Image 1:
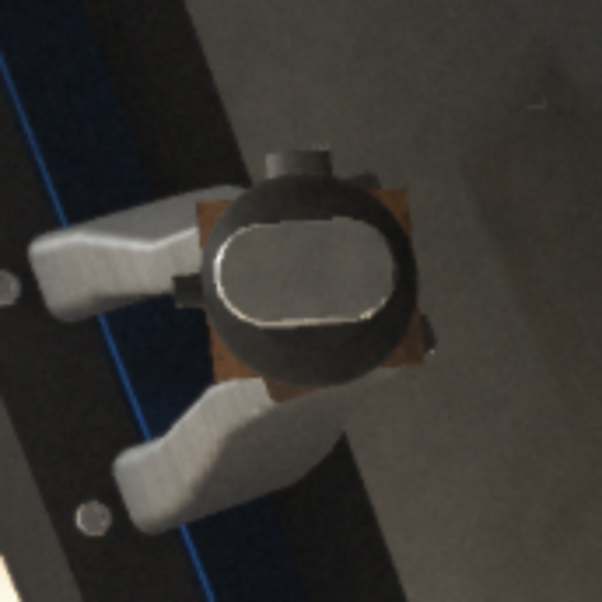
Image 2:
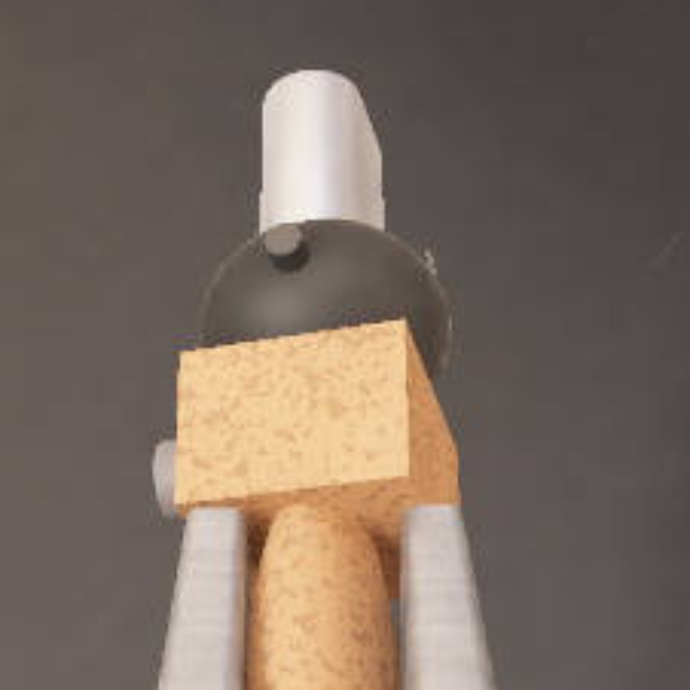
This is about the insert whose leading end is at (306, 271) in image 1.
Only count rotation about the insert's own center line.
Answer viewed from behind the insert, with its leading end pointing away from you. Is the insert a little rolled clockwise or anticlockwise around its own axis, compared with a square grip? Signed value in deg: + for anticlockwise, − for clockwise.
14
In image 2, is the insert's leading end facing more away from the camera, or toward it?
away
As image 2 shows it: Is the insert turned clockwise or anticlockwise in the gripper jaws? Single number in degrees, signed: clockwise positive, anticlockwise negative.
-14
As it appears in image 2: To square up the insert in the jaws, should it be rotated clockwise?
yes
